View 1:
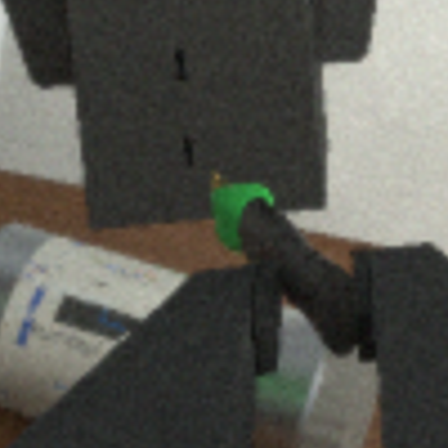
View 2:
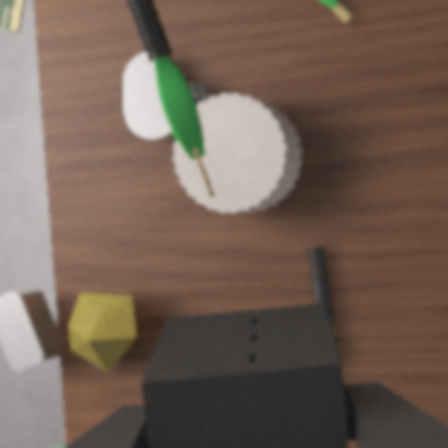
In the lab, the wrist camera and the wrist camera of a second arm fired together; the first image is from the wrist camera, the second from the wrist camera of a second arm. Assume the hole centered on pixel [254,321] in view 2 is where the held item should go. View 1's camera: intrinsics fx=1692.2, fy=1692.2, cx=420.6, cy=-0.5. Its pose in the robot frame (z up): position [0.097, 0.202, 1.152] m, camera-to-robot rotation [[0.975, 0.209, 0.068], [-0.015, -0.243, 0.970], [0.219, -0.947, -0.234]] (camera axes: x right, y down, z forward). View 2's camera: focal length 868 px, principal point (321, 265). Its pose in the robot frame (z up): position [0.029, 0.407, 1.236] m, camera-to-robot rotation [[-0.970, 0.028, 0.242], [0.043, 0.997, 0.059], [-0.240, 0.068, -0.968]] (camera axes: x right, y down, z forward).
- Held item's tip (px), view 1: (216, 189)
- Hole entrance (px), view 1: (188, 153)
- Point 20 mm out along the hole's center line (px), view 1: (174, 182)
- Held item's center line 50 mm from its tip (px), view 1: (306, 279)
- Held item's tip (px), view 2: (212, 195)
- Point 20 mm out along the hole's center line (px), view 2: (245, 224)
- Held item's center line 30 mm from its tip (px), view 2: (157, 47)
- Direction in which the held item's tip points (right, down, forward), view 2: [0.32, 0.92, 0.21]
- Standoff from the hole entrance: 26.3 mm
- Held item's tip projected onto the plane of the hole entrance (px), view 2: (225, 323)
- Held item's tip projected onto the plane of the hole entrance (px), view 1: (230, 149)
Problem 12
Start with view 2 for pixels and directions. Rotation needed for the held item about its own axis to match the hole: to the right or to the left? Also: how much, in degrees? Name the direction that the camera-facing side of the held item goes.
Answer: Unclear from this view: probably between 11° left and 24° right. A closer look or another angle would help.
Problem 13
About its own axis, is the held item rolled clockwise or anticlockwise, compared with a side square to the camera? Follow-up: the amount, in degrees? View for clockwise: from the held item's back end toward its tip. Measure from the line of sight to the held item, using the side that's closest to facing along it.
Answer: Can't tell exactly from this view: somewhere between 25° clockwise and 23° anticlockwise. A closer look or another angle would help.
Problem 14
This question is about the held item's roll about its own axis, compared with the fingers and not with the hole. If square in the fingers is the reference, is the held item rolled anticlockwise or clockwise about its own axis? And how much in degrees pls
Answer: Unclear from this view: somewhere between 30° clockwise and 4° anticlockwise. A closer look or another angle would help.
